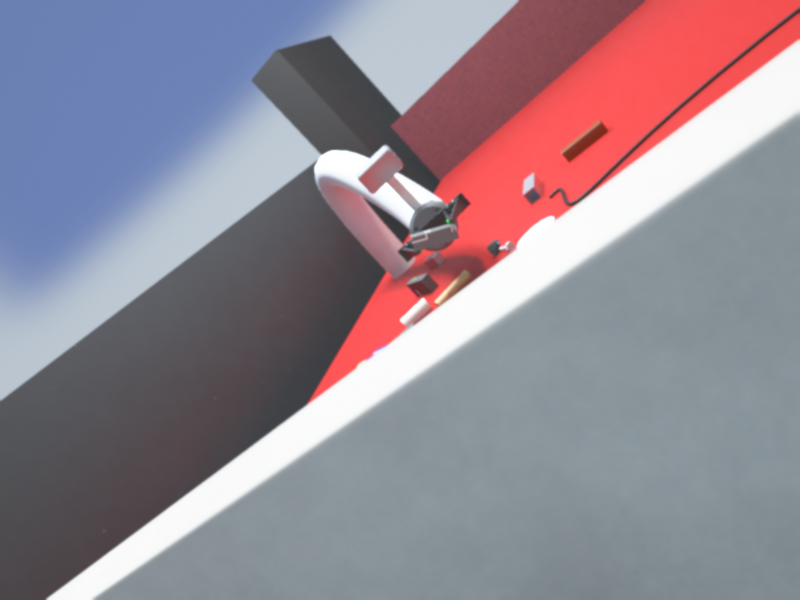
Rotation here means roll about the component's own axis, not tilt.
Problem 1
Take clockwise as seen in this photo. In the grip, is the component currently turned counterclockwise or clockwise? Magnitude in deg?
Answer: 27.1° clockwise
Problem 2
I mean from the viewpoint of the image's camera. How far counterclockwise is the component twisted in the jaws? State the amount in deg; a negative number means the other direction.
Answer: -27.1
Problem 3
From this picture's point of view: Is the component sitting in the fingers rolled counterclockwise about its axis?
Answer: no
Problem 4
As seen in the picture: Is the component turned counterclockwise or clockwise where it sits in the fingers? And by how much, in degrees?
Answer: 27.1° clockwise
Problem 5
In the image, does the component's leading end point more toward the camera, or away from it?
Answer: toward
